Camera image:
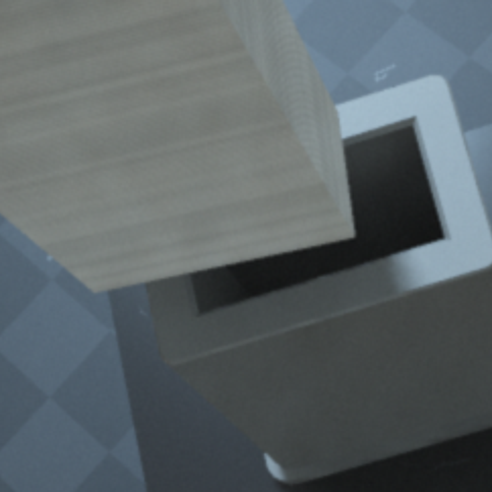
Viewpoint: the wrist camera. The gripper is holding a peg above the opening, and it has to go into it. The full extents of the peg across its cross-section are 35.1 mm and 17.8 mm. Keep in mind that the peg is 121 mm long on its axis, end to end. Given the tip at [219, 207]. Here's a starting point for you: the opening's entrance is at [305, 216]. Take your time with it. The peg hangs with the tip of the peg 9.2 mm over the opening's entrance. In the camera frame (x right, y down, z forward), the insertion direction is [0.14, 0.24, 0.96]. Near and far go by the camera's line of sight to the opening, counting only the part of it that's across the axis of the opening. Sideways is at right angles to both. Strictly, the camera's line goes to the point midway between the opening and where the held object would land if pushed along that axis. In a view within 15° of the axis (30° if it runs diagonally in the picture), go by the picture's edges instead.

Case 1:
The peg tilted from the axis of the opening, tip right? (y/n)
yes
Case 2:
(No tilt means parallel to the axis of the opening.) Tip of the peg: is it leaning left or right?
Right.
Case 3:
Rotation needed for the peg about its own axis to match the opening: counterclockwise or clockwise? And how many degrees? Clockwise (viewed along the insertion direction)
counterclockwise, 6°
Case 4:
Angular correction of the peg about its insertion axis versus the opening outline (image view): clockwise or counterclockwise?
counterclockwise
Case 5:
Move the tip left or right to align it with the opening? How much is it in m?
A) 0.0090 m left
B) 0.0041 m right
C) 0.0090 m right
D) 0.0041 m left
C
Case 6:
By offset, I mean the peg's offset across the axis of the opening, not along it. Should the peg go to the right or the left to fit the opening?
It should go to the right.
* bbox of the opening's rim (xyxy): [172, 121, 444, 311]
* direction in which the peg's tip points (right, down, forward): [0.17, 0.23, 0.96]
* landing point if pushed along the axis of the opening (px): [241, 237]
